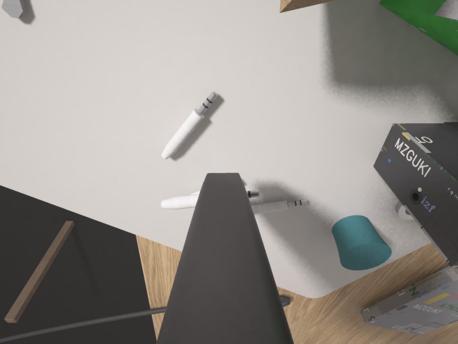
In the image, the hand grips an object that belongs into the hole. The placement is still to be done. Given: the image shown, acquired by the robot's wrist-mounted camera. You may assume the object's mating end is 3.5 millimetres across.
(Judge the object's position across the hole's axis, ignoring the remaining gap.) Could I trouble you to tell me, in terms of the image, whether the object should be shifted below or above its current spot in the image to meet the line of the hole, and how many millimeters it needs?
Below, 2.3 mm
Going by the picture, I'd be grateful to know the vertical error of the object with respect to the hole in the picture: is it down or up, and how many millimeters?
Up, 2.3 mm
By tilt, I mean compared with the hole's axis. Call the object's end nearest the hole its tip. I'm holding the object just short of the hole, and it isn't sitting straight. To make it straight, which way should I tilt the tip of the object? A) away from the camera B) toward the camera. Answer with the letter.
A
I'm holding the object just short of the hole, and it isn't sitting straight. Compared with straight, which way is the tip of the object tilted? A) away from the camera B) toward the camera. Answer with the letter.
B
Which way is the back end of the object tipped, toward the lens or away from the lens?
Away from the lens
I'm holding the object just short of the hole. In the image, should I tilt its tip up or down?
Down
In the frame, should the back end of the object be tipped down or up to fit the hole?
up
